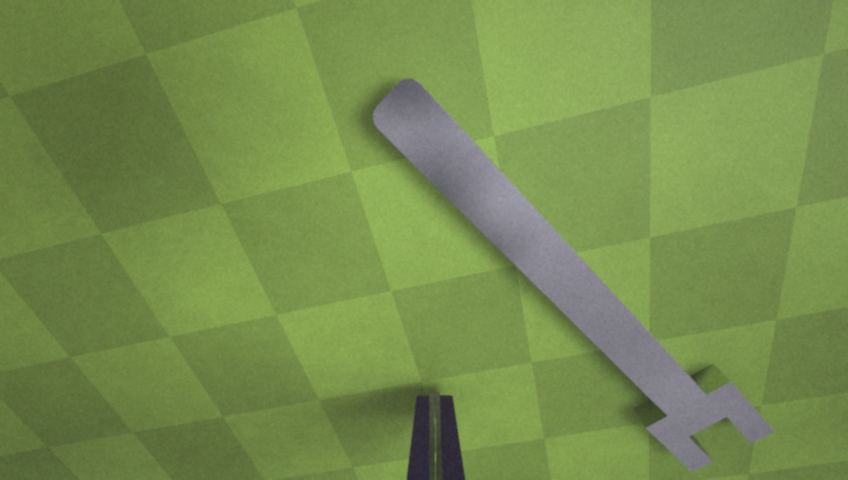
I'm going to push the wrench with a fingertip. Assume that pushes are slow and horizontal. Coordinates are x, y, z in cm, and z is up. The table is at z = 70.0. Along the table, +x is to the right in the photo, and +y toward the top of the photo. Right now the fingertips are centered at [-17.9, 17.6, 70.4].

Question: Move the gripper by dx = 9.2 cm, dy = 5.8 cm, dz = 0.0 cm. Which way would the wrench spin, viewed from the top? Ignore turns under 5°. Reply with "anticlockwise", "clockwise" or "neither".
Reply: anticlockwise

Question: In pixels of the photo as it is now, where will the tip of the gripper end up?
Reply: [785, 256]

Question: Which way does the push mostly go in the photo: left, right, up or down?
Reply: right
